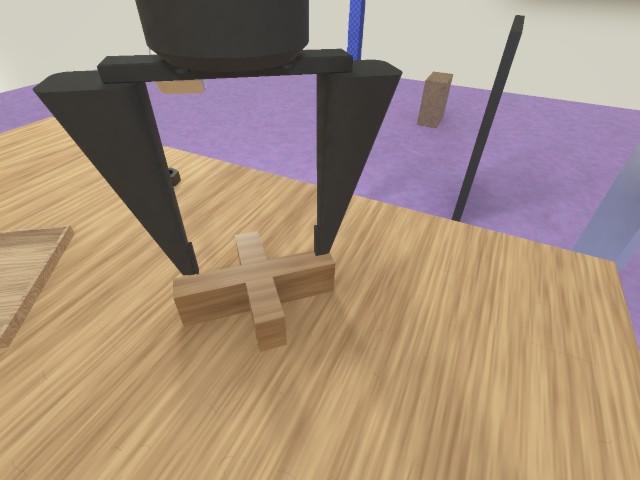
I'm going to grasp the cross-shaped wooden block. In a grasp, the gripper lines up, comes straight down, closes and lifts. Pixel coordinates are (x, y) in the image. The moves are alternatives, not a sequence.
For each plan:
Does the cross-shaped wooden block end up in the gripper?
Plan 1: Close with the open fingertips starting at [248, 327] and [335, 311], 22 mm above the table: Yes.
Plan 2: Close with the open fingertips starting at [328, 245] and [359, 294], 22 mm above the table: No.
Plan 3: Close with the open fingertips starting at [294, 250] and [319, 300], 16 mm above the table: Yes.
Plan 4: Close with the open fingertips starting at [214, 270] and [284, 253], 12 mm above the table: Yes.
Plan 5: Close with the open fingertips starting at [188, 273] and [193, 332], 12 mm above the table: Yes.
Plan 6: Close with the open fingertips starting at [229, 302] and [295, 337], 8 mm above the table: No.
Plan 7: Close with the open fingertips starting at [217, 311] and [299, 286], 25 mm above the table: Yes.
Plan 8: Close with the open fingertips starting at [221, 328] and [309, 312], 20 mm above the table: Yes.
